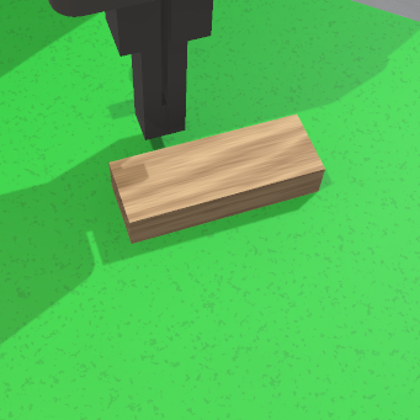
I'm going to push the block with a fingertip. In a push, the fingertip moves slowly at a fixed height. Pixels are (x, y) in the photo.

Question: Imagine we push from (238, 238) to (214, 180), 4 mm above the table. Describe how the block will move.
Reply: It slides along with almost no turn.
